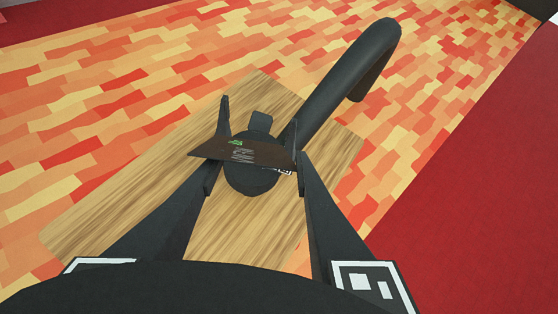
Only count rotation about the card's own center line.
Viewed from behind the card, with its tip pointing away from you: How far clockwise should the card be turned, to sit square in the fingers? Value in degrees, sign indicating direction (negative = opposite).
-10

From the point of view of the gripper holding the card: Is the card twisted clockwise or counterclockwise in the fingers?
clockwise
